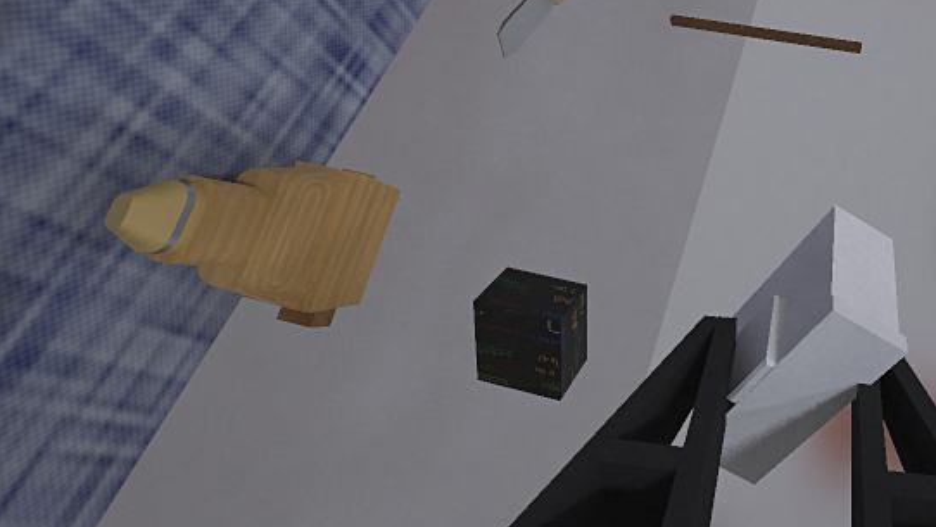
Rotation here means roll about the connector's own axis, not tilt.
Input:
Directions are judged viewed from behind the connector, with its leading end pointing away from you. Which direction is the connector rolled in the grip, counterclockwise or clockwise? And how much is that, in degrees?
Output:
clockwise, 32°
